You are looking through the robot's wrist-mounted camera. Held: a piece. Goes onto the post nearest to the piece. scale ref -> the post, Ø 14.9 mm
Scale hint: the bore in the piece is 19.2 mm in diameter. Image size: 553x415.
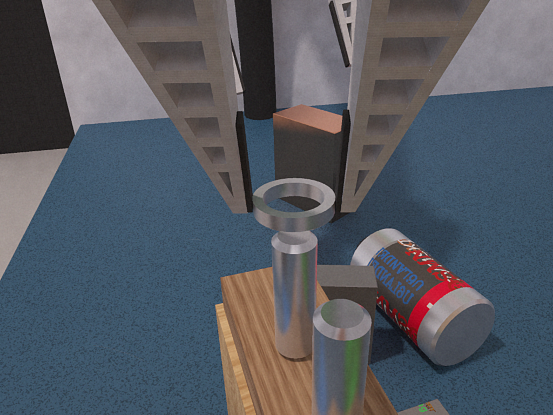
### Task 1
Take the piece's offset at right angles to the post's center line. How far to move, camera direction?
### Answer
1.5 mm toward the camera.
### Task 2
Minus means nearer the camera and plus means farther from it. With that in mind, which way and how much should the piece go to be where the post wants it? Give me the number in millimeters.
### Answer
-1.5 mm
